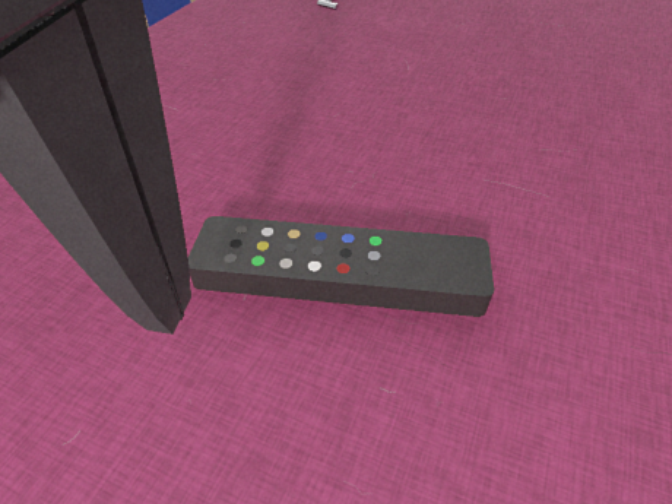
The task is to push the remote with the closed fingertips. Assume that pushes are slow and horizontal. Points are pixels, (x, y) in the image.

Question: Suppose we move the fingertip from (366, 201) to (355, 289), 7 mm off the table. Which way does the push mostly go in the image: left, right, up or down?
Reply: down

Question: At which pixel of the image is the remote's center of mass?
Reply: (338, 263)

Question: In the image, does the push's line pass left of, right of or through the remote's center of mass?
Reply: Right of it

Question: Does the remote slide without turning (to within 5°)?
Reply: No.
